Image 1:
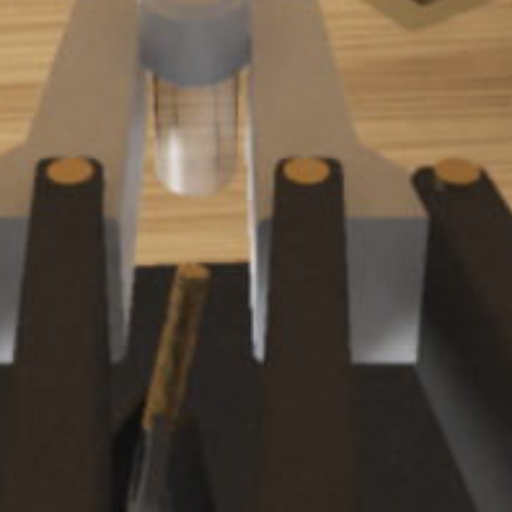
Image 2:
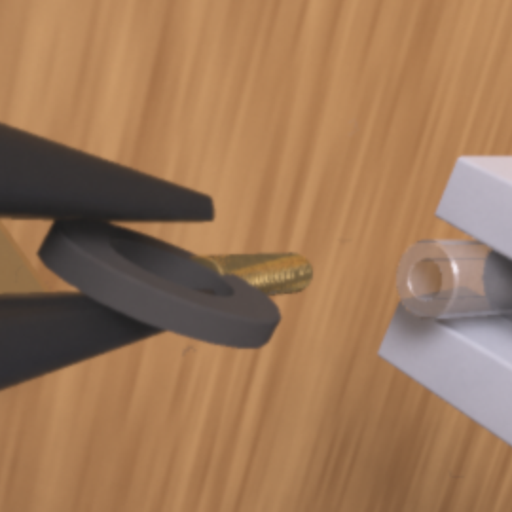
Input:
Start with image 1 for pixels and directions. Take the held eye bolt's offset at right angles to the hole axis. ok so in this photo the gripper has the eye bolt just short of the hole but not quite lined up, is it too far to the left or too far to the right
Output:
too far to the left
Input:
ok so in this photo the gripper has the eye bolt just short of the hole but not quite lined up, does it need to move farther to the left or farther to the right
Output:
farther to the right
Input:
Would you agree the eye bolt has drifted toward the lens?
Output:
No
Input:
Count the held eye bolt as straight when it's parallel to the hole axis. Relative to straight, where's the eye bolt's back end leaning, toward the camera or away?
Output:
It's leaning toward the camera.
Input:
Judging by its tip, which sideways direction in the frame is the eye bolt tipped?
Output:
Right
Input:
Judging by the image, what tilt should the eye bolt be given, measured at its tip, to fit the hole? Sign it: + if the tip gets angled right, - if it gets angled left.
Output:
-13°
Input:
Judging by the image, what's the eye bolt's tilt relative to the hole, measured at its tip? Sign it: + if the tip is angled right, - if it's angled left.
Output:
13°
